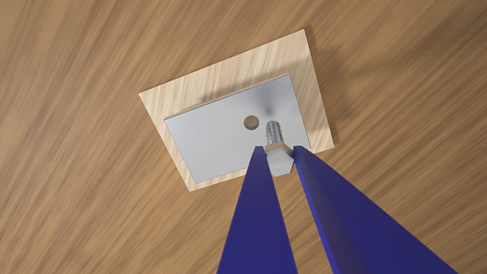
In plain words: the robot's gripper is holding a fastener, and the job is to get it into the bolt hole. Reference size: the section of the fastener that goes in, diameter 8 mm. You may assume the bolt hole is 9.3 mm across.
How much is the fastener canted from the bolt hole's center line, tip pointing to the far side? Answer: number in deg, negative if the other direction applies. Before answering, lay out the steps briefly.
If it were straight, the fastener would be seen about 21° from end-on
It's seen about 22° from end-on
Its tail end leans 22 - 21 = 1° to the far side, so its tip points to the near side
=> -1

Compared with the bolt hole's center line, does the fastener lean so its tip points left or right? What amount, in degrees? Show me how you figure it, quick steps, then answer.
Tip at (272, 126)
30 mm back along its center line: (276, 152)
If it were straight, that would be at (279, 150)
The difference has a component of 2.3 px left
At about 2.29 px/mm, that's 2.3 / 2.29 = 1.0 mm
Its tail end leans asin(1.0 / 30) = 2° that way, so its tip points right
=> Right, 2°
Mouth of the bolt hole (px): (251, 122)
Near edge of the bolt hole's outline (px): (250, 115)
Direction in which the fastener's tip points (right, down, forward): [0.07, -0.43, 0.90]
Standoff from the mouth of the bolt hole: 13.1 mm
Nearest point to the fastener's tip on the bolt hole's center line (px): (252, 130)
